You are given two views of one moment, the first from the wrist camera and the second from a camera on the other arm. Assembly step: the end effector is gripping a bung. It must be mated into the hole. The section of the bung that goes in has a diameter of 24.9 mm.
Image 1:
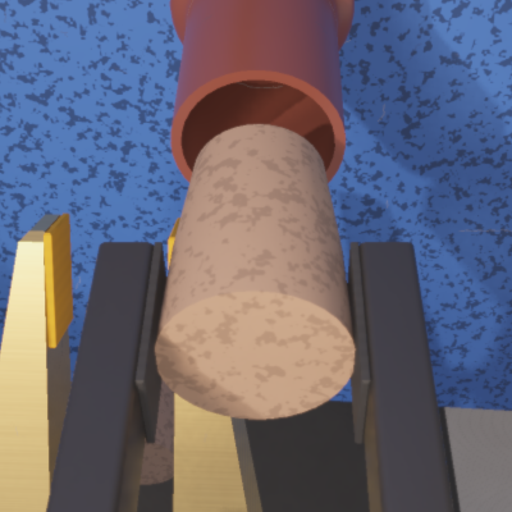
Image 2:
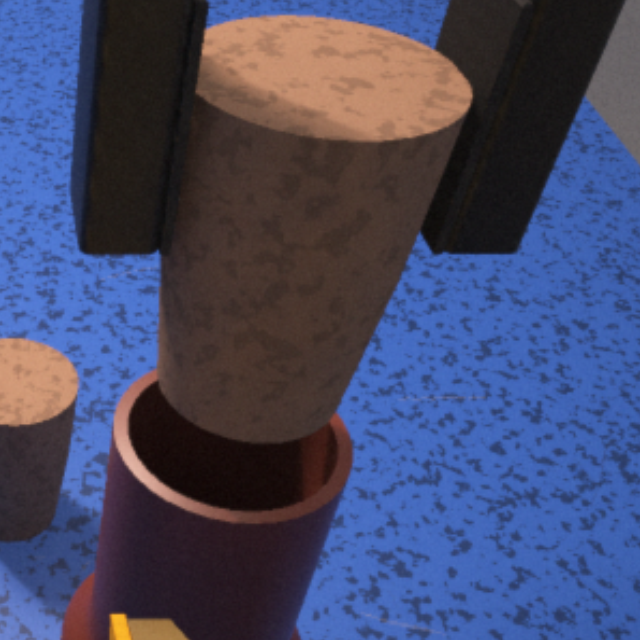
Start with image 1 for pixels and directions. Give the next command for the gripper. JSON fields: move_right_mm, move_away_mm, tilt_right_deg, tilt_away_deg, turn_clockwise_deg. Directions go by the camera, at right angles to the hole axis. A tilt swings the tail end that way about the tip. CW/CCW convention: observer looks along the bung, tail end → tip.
{"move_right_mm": -0.4, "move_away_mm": 0.1, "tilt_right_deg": 0, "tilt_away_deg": 0, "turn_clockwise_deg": 0}
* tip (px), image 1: (259,178)
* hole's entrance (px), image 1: (258,145)
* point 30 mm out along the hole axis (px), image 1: (254,273)
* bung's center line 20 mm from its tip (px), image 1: (257,266)
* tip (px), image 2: (247,380)
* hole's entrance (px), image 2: (231,433)
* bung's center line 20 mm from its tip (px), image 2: (282,233)
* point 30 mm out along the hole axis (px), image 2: (281,222)
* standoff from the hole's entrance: 8.6 mm
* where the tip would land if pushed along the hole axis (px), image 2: (234,433)
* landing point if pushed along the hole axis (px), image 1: (260,145)
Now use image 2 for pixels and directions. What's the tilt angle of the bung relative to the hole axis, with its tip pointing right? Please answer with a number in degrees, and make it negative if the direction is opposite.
0
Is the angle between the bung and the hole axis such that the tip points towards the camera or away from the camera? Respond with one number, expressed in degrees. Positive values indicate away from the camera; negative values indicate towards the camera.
0
